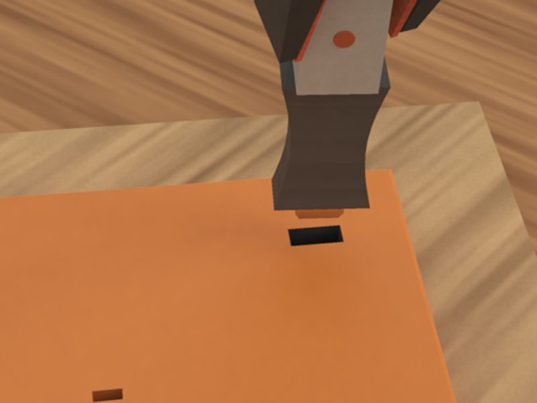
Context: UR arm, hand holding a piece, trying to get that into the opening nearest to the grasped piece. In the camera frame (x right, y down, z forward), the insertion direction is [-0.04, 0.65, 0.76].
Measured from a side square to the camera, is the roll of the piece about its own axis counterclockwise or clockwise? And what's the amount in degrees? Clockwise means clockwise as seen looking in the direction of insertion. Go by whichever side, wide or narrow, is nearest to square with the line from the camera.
Counterclockwise, 10 deg
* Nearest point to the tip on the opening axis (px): (318, 213)
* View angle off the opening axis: 39 deg
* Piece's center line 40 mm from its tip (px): (335, 58)
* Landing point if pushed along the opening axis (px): (315, 235)

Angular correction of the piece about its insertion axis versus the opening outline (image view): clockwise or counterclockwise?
counterclockwise

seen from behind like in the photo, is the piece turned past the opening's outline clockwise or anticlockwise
clockwise
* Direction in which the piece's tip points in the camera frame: [-0.04, 0.65, 0.76]
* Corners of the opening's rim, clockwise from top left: (287, 229), (340, 224), (343, 242), (290, 246)
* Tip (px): (318, 213)
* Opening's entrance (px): (315, 235)
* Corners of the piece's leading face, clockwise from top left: (298, 208), (336, 207), (338, 217), (299, 218)
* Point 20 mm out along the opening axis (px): (323, 167)

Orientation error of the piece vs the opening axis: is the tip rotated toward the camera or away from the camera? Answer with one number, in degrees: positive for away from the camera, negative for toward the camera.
0
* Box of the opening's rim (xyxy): [287, 224, 343, 246]
